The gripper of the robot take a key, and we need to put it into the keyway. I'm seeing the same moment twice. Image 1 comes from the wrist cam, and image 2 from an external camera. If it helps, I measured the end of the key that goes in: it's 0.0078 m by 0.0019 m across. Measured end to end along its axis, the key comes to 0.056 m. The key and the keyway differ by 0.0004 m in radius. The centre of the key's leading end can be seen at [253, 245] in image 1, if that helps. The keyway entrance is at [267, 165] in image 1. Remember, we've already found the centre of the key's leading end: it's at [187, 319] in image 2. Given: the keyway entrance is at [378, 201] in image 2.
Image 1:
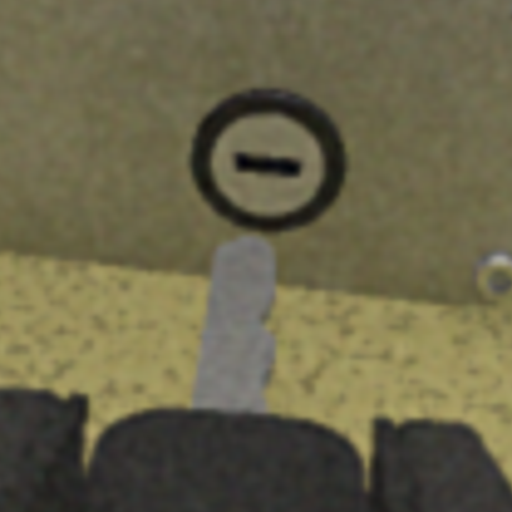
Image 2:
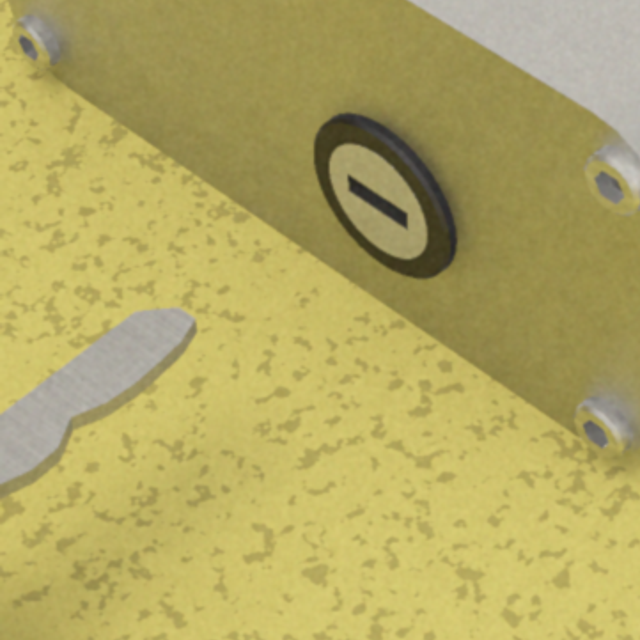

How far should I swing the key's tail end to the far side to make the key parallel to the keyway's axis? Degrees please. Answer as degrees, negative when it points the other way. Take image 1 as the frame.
1

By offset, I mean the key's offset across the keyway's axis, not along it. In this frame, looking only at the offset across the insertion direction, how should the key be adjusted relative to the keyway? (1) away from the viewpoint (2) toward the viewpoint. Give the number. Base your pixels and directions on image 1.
1

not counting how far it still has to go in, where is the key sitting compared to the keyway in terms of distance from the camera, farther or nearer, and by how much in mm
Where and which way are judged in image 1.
nearer, 3.9 mm

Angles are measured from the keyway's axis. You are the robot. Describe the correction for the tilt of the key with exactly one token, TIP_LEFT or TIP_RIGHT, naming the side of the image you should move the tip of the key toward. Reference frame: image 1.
TIP_RIGHT

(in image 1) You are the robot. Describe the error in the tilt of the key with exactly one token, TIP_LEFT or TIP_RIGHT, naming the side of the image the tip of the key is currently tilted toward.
TIP_LEFT
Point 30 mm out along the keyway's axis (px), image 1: [244, 293]
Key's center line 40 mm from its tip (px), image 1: [227, 479]
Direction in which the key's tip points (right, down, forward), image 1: [0.05, -0.30, 0.95]
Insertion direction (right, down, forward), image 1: [0.08, -0.32, 0.95]
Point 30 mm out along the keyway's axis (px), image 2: [161, 365]
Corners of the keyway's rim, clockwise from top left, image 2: [347, 173], [407, 212], [408, 230], [348, 191]
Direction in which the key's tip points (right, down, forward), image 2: [0.63, -0.56, 0.55]
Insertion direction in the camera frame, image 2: [0.65, -0.55, 0.52]
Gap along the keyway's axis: 26.4 mm
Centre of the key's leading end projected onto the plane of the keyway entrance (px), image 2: [379, 176]
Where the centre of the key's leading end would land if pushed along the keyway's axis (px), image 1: [272, 137]

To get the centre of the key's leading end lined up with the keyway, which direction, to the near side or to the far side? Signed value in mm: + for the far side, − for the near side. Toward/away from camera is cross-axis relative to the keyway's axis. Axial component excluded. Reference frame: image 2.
3.4

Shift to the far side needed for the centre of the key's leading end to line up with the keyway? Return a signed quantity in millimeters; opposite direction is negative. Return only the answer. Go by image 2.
3.4
